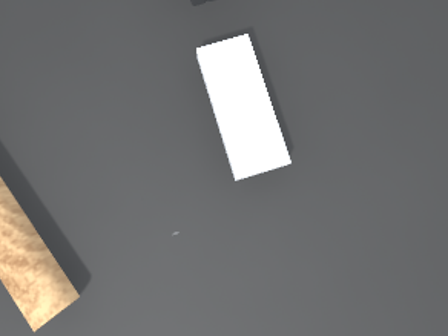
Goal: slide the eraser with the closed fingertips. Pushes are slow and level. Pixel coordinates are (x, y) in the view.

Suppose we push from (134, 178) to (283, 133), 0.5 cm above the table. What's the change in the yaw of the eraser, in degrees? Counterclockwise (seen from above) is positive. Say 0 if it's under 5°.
51
